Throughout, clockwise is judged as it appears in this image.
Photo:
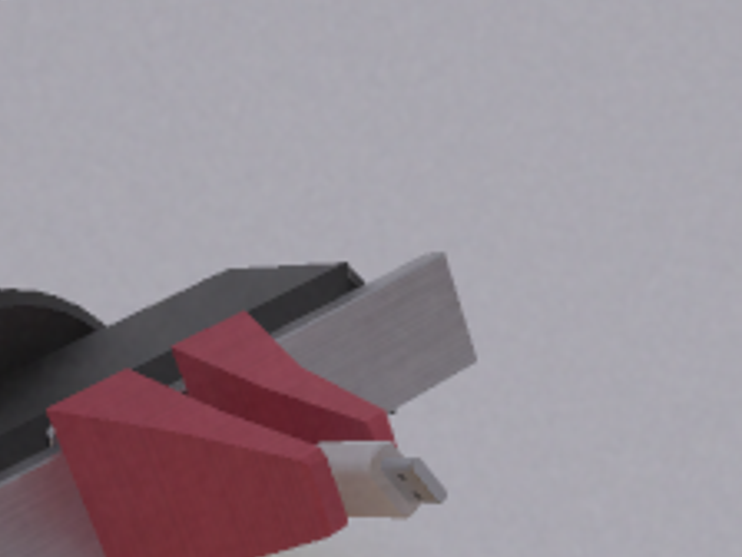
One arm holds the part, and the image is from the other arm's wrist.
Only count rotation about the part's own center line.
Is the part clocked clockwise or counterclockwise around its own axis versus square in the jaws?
counterclockwise
